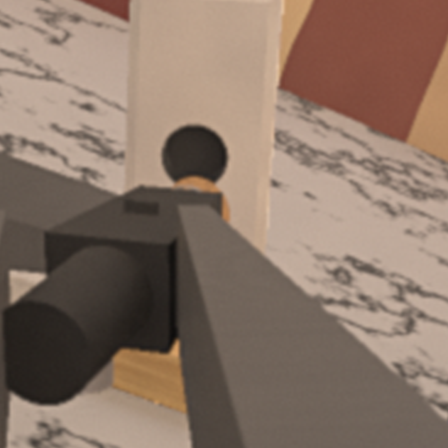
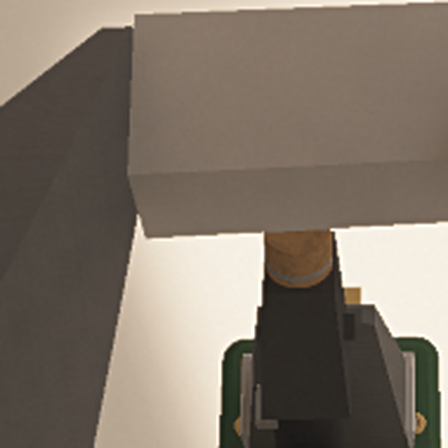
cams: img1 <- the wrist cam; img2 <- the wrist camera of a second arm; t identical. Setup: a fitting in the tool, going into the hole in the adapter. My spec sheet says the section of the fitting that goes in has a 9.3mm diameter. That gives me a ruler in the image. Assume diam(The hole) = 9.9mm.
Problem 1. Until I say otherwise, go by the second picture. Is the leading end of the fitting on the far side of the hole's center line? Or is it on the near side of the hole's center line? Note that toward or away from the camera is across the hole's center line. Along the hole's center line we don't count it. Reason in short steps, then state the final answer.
The second picture: tip at [297, 228], hole at [301, 161]
The first picture: tip at [197, 210], hole at [194, 157]
Let g be the gap along the axis, d the offset away from the second picture's camera, and s the offset to the right in the second picture
s ≈ -1.3 mm
In the second picture it looks 8.9 mm out along the axis: 0.52 g - 0.85 d - 0.01 s = 8.9
In the first picture it looks 2.5 mm across the axis (right is positive): 0.98 d - 0.19 s = 2.5
Solving: g = 20.8 mm, d = 2.3 mm
Final answer: far side

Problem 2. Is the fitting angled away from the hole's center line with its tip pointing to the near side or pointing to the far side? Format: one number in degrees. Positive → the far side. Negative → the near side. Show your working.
Tip at [297, 228]
50 mm back along its center line: [311, 441]
If it were straight, that would be at [310, 376]
The difference has a component of 68.9 px to the near side
At about 5.9 px/mm, that's 68.9 / 5.9 = 11.7 mm
Its tail end leans asin(11.7 / 50) = 14° that way, so its tip points to the far side
Final answer: 14

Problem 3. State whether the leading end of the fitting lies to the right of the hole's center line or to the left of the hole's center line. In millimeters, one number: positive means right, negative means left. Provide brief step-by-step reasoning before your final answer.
Tip at [297, 228], hole at [301, 161]
Gap along the axis ≈ 20.8 mm
Pushed straight in, it lands at [289, 146]
Its miss has a component of 10.6 px left
Scale that way ≈ 8.31 px/mm
Offset = 10.6 / 8.31 = 1.3 mm
Final answer: -1.3
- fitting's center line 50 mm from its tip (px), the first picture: [45, 348]
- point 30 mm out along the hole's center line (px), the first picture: [175, 220]
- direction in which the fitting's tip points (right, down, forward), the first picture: [0.29, -0.32, 0.90]
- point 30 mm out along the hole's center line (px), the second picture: [310, 274]
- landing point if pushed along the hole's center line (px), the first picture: [209, 167]
